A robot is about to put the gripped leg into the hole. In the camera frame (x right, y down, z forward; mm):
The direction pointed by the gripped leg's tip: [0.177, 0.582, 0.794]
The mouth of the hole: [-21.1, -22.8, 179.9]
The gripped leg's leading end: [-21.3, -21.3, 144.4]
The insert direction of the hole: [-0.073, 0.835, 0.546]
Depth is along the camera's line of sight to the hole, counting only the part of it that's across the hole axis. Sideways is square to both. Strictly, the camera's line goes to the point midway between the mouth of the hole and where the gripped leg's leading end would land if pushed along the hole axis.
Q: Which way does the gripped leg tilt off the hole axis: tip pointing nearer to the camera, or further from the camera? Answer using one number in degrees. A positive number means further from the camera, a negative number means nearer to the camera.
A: 19
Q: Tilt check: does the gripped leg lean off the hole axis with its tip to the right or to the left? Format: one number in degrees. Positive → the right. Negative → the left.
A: 16
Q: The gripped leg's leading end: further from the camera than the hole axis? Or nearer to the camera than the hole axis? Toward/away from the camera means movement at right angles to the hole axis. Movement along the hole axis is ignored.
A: Nearer
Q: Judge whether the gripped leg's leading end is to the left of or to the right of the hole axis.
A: Left
